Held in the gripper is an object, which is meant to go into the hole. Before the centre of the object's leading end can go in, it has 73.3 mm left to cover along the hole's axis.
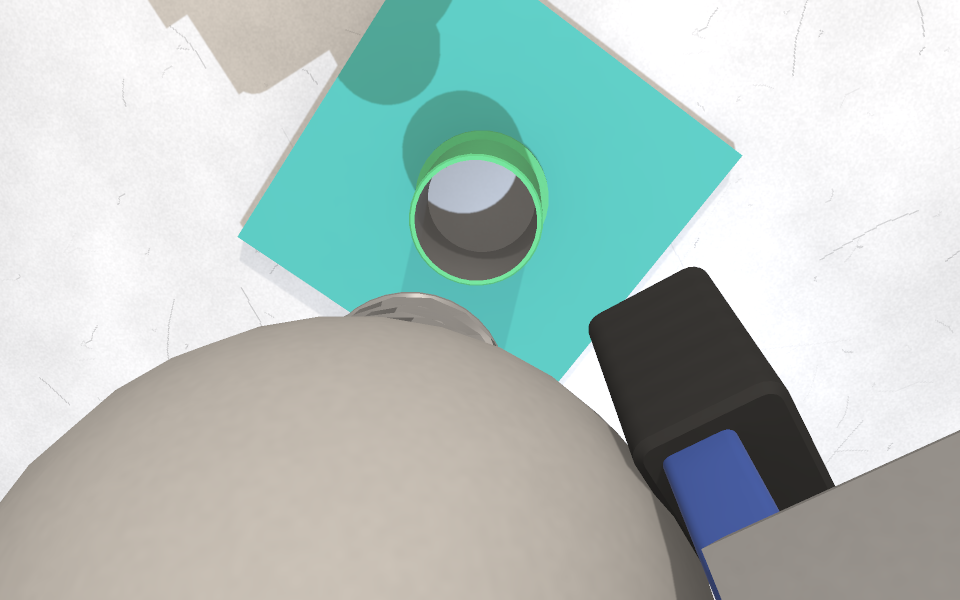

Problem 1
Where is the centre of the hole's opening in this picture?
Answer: (475, 221)

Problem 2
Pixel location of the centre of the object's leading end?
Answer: (412, 380)

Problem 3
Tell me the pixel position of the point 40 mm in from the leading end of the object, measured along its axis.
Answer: (376, 549)

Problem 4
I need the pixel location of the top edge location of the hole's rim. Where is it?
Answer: (475, 160)

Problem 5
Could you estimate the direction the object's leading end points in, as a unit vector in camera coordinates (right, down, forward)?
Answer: [0.00, -0.27, 0.96]

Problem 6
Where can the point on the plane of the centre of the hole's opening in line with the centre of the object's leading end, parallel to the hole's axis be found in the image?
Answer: (455, 248)

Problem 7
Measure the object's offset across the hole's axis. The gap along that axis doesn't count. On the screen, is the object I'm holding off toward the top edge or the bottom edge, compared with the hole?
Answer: bottom

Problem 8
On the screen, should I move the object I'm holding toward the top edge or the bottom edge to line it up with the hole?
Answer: top

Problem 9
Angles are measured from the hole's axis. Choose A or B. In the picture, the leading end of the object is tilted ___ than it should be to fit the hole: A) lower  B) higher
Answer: A

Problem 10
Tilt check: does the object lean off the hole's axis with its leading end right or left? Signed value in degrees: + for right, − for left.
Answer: -3

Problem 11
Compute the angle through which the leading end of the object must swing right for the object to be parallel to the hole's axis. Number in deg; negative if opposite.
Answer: 3

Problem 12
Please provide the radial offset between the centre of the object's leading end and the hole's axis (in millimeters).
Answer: 7 mm

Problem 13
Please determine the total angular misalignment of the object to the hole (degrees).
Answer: 4°
